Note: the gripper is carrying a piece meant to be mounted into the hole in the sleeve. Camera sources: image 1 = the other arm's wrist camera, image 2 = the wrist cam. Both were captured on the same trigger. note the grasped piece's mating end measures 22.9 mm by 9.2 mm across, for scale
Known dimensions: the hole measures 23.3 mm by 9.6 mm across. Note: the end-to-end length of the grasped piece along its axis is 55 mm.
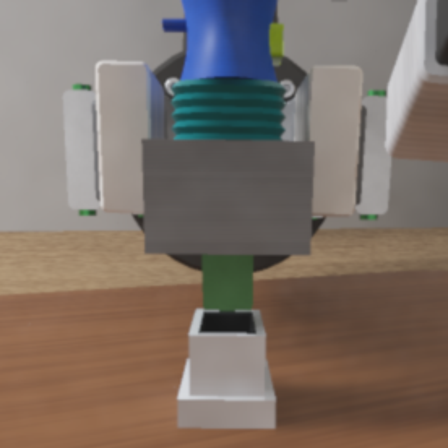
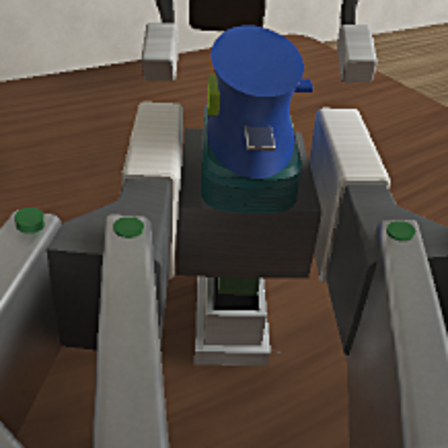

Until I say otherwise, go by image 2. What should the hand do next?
It's lined up and straight, so push it straight in.
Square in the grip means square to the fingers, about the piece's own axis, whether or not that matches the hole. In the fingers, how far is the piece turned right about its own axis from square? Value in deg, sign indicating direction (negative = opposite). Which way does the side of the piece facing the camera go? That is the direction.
0
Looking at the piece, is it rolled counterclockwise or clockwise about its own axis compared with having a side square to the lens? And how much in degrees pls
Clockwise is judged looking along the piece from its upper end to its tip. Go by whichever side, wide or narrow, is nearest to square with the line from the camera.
6° counterclockwise
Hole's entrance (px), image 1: (227, 321)
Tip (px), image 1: (227, 301)
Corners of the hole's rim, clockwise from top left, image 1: (205, 311), (249, 311), (253, 333), (201, 332)
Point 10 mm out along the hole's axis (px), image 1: (228, 271)
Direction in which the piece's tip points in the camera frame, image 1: [-0.01, 0.96, 0.28]
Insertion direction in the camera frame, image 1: [-0.02, 0.96, 0.28]
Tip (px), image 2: (236, 263)
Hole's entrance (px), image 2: (235, 275)
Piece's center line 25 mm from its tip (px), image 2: (245, 181)
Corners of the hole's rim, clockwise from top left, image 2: (215, 245), (251, 246), (256, 308), (215, 308)
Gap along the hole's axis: 4.1 mm
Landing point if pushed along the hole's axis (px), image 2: (235, 275)
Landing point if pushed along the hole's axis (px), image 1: (227, 321)
